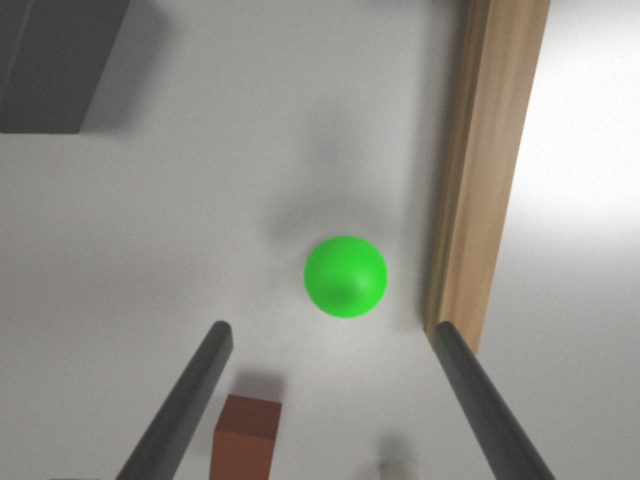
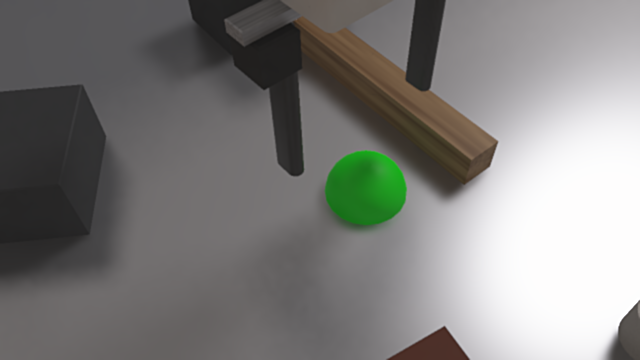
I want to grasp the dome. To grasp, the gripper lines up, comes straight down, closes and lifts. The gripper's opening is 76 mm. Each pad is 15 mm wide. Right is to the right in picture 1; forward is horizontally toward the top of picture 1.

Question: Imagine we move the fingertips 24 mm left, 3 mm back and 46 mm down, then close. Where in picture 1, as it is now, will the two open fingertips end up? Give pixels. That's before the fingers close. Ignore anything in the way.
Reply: [213, 288] and [358, 288]

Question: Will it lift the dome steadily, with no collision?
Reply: No.

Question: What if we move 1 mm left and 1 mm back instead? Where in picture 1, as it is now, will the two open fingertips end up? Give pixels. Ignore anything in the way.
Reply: [231, 337] and [430, 338]

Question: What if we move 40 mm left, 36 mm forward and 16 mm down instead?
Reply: [139, 233] and [327, 232]

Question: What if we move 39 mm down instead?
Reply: [255, 290] and [409, 290]

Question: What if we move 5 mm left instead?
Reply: [219, 335] and [418, 336]

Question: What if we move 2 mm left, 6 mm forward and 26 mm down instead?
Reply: [244, 291] and [412, 291]

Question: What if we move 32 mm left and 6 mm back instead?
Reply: [155, 347] and [348, 349]
